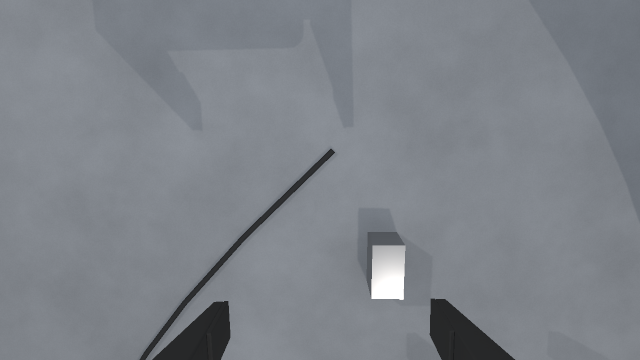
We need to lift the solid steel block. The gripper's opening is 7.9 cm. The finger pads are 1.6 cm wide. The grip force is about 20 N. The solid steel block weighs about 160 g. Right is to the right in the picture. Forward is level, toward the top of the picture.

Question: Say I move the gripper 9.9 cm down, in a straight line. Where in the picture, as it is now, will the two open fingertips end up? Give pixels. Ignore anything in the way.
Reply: (267, 240) and (388, 238)

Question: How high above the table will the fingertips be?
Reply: 1.9 cm

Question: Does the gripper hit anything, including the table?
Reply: Yes.

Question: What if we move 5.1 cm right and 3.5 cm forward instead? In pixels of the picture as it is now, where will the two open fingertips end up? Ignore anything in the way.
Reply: (360, 233) and (571, 230)

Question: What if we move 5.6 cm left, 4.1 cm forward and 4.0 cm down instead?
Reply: (132, 196) and (295, 193)

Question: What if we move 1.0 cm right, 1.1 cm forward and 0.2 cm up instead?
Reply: (252, 294) and (457, 291)

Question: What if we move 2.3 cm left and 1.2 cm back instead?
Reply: (173, 347) and (369, 345)
